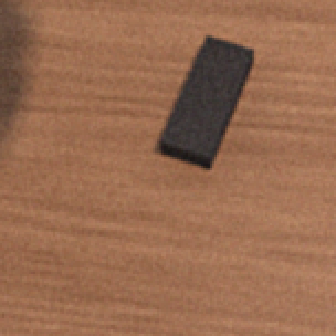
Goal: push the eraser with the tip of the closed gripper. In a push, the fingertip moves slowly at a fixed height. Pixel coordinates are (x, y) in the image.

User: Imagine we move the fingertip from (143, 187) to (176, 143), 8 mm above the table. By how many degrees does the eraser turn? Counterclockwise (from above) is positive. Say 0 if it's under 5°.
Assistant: 0
